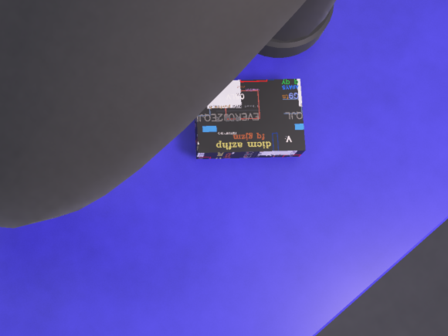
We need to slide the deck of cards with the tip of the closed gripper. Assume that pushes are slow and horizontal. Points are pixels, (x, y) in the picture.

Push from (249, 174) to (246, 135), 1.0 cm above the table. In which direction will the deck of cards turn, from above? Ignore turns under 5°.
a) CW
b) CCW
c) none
c
